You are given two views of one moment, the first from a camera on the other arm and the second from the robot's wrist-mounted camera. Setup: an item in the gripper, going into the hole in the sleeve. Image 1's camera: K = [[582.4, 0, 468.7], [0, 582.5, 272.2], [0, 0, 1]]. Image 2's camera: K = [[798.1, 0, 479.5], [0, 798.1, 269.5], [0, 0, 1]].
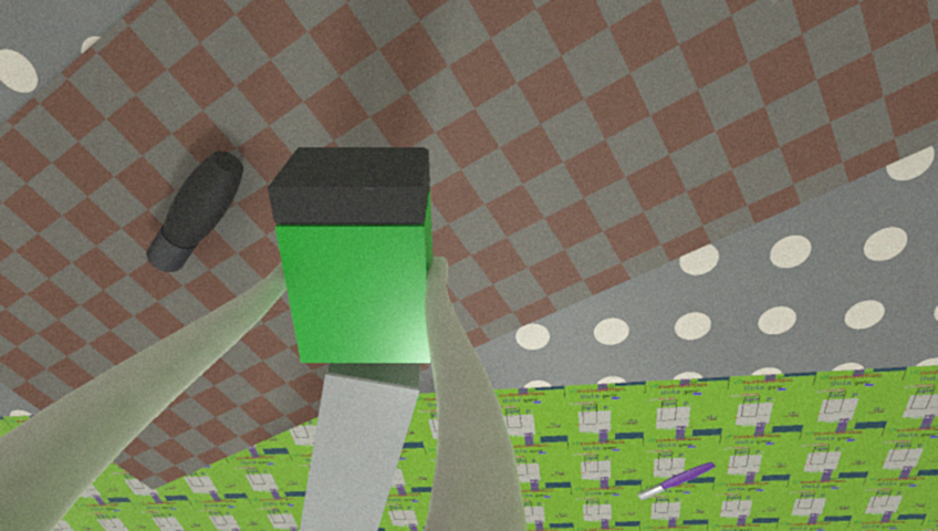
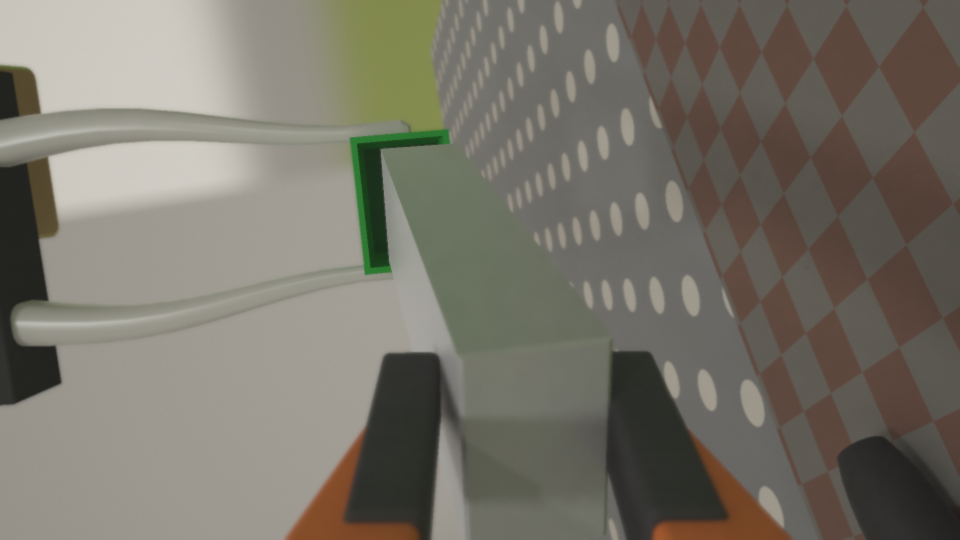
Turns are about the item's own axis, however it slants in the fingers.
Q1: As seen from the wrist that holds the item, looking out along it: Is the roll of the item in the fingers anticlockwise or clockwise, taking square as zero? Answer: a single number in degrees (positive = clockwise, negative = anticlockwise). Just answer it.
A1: -2

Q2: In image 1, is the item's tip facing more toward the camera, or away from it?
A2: toward
